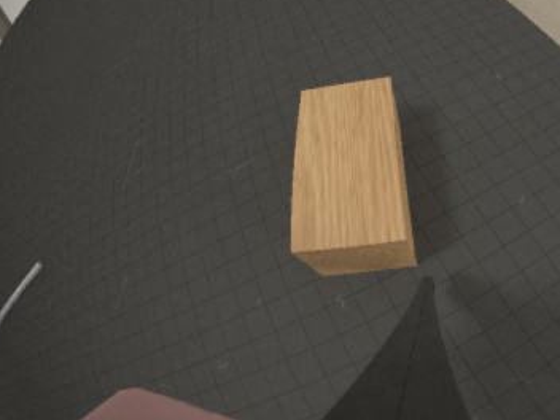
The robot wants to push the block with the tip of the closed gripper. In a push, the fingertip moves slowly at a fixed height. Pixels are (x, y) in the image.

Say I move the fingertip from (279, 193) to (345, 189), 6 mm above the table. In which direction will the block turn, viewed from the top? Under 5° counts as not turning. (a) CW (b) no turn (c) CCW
b

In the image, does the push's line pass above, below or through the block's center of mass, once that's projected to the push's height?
Through it

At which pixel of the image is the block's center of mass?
(354, 176)

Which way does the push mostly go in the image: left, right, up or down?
right
